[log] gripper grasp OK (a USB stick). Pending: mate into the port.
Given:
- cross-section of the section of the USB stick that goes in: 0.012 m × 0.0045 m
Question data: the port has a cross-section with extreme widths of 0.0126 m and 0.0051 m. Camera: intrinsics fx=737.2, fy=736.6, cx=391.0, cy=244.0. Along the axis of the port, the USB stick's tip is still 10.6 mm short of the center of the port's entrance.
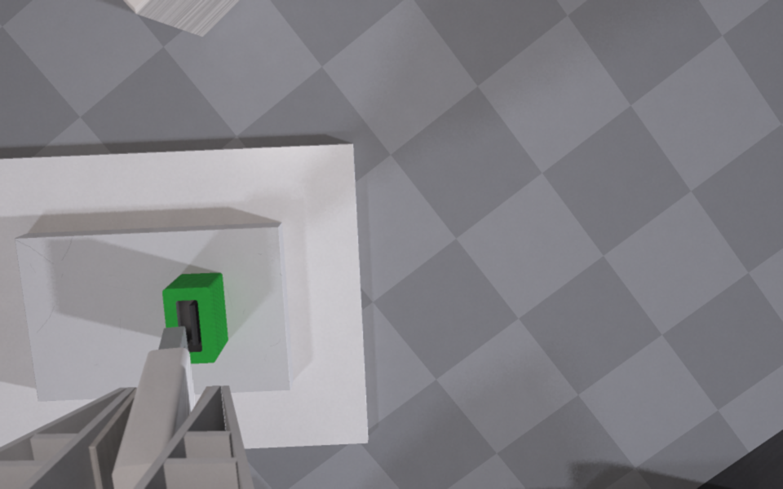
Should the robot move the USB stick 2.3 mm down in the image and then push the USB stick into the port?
No. That move goes the wrong way. Tilt the USB stick's rear end 9° left and 8° up in the image, pivoting on its tip. Move the USB stick 2.3 mm up in the image. Then guide it straight in.
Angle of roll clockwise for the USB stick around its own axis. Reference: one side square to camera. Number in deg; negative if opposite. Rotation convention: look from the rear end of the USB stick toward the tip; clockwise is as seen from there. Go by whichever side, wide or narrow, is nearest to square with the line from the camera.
-17
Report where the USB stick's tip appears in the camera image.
(177, 351)
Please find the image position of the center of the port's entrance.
(189, 326)
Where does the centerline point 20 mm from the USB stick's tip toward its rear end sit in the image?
(167, 399)
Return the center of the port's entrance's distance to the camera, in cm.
17.8 cm
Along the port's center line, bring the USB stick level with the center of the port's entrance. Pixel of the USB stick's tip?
(189, 336)
